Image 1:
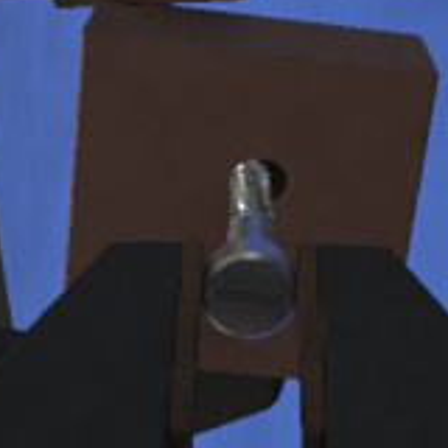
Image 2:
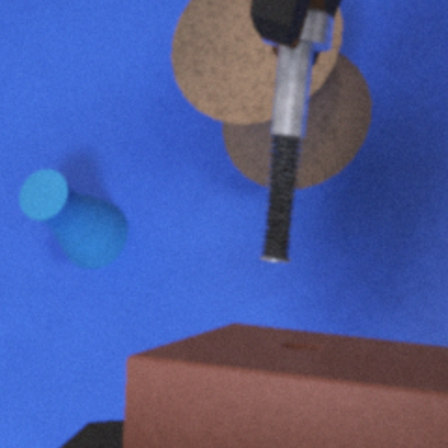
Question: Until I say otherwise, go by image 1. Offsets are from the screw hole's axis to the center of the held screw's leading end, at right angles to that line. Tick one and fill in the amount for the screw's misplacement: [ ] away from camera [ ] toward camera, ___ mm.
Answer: Toward camera, 3.8 mm
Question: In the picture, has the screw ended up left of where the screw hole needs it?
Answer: Yes
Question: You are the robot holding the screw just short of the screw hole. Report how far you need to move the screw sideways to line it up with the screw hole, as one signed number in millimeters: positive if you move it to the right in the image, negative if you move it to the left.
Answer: +1.4 mm
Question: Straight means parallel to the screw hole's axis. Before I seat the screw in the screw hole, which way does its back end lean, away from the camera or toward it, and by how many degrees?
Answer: Away from the camera, by 2 degrees.
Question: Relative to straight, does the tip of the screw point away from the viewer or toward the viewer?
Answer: toward
